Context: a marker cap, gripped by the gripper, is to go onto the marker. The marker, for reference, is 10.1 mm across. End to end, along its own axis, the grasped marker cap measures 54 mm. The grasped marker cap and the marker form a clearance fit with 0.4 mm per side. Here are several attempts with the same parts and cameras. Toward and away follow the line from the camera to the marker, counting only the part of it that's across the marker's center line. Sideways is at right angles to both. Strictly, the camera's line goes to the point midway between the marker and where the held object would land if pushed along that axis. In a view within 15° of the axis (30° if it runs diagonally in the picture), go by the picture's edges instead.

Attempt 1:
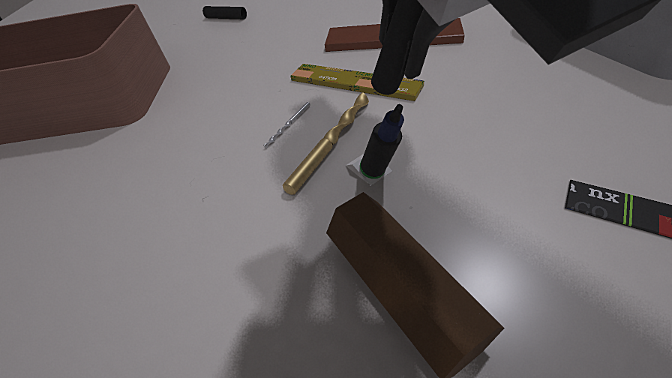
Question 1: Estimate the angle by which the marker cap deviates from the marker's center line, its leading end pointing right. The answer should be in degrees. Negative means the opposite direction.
-2
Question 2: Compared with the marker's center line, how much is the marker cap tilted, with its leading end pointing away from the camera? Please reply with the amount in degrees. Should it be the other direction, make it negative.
1
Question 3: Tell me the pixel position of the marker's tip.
(399, 106)

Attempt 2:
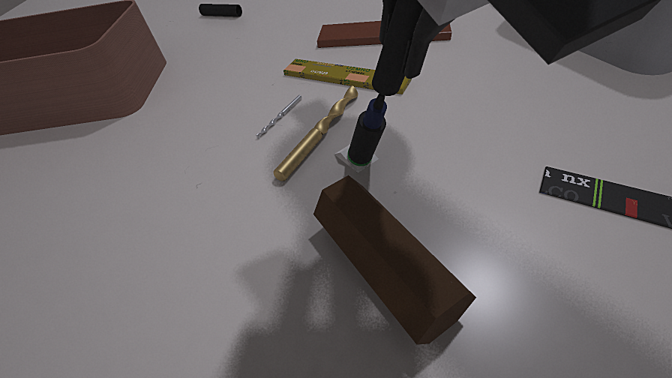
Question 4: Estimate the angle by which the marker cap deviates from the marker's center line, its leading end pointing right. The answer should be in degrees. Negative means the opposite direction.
0
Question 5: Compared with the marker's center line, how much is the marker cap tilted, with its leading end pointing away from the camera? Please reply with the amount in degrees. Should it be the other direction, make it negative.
0
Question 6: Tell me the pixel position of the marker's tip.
(382, 94)

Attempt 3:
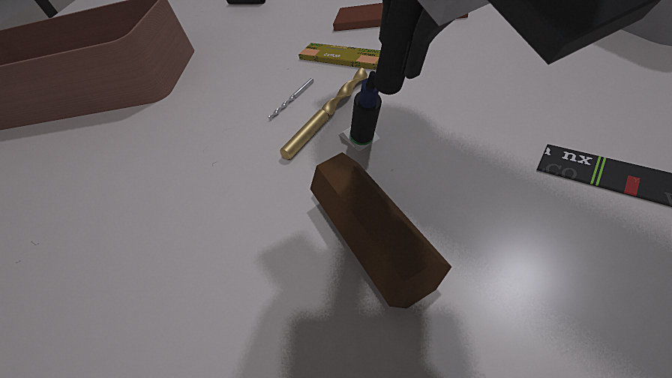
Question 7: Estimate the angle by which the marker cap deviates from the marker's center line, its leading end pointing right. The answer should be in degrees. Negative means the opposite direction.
-1
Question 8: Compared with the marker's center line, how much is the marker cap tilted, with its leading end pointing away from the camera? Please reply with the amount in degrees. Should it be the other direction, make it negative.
1
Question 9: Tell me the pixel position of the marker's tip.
(372, 73)

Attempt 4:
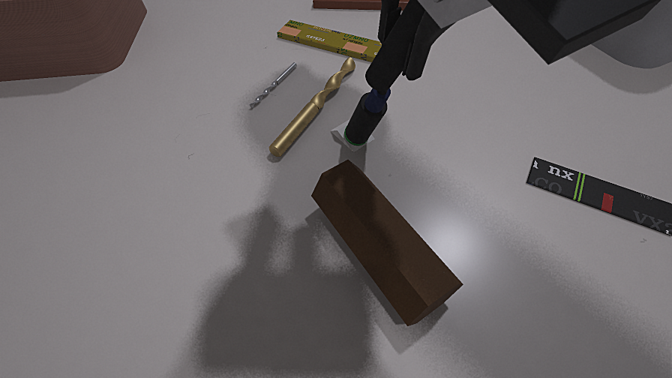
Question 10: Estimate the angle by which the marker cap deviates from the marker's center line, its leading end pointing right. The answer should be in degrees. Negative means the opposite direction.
-4
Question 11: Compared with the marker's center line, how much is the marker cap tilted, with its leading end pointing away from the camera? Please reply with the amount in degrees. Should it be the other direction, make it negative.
-5
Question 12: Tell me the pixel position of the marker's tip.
(387, 80)

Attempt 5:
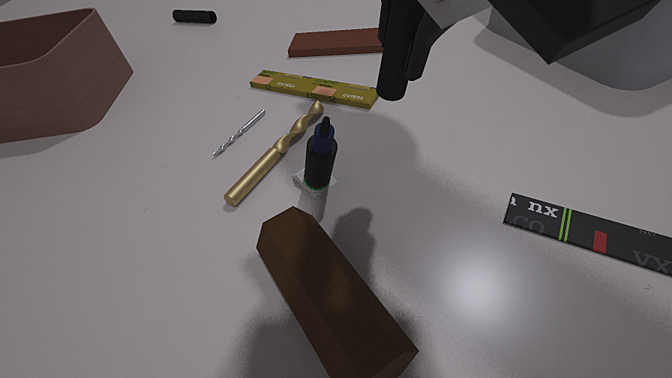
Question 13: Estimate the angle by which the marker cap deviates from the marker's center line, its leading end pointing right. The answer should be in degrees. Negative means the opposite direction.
6
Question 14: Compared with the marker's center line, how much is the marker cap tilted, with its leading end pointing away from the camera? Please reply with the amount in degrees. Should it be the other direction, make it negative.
-8
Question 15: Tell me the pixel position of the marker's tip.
(326, 119)

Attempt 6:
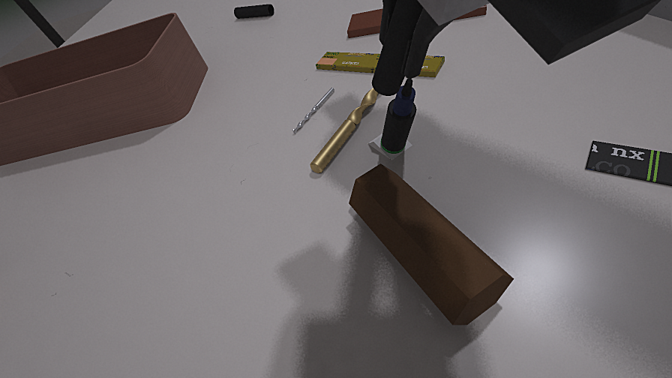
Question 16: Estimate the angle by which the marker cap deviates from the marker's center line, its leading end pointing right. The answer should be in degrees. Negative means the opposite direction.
-7
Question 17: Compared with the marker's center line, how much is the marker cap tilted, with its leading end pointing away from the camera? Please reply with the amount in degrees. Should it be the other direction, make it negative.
-4
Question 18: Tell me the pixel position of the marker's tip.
(409, 80)

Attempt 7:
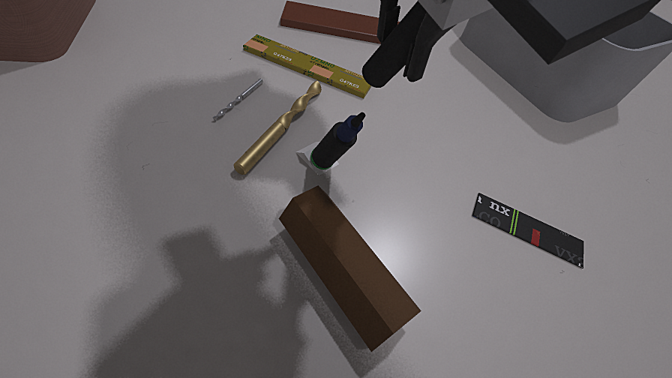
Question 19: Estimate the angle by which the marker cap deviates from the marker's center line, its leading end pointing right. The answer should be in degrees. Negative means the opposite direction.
-3
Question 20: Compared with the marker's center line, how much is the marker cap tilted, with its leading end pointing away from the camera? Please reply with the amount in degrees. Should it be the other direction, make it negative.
2
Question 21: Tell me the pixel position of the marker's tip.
(362, 114)

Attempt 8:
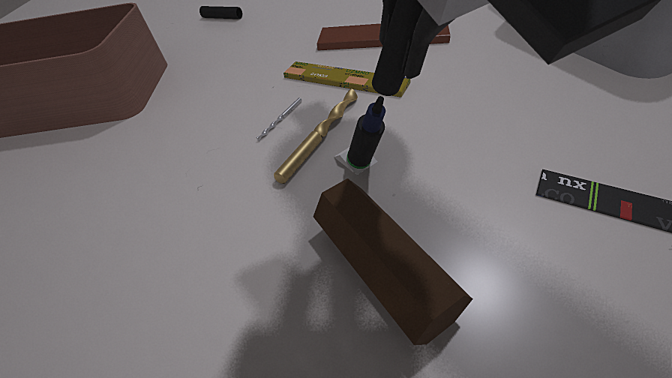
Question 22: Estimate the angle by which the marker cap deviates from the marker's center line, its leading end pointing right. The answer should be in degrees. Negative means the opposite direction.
0
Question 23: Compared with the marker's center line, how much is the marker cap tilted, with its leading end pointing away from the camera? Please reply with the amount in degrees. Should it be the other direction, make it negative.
0
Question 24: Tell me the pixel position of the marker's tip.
(380, 98)
